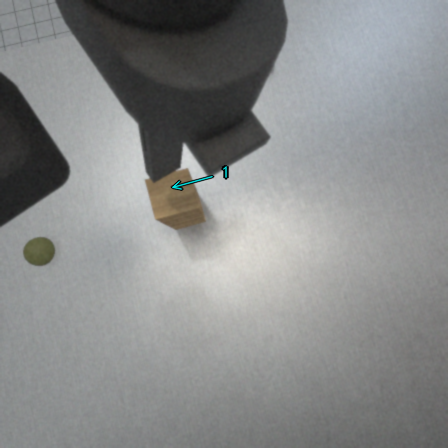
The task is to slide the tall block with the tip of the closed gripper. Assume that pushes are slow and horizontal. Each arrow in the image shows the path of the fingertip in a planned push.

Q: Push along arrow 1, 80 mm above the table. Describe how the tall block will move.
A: It starts to tip over.
